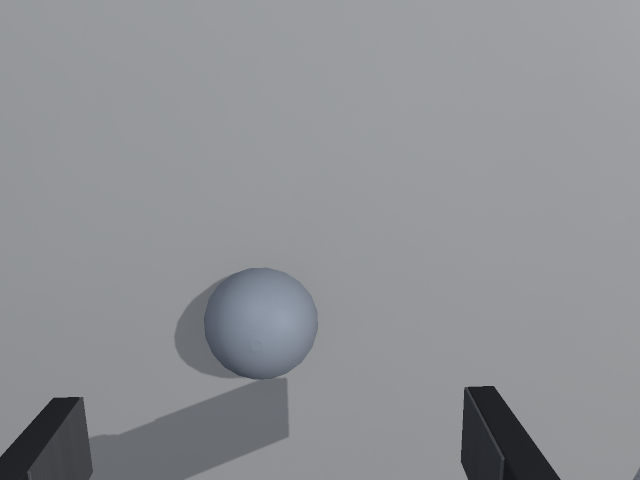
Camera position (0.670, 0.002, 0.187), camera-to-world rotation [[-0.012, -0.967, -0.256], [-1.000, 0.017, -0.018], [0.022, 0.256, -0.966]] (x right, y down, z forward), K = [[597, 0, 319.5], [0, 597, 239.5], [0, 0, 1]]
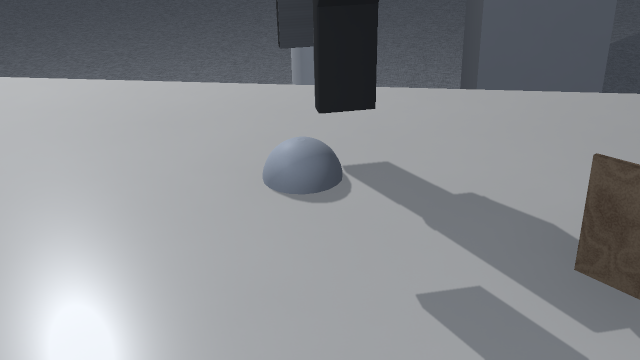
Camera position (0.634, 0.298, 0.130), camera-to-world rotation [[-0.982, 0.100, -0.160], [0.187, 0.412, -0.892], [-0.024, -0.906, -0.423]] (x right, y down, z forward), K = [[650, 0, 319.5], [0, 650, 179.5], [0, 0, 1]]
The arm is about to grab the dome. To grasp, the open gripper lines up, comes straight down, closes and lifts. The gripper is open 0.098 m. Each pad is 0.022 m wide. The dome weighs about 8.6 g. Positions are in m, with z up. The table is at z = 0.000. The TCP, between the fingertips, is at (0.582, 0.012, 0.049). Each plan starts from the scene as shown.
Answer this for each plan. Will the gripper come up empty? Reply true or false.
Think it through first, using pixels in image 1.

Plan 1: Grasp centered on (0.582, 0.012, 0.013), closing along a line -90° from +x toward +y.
Open fingertips: (128, 370) and (434, 362)
Their height above the table: 0.013 m
Way in: clear.
The fingers overlap it by 0.007 m from their tips.
They meet a corner or a slope.
That's too steep for friction to hold.
Answer: true

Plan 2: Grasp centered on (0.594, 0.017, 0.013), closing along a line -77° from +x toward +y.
Open fingertips: (114, 369) and (415, 298)
Their height above the table: 0.013 m
Way in: clear.
The fingers overlap it by 0.006 m from their tips.
They meet a corner or a slope.
That's too steep for friction to hold.
Answer: true
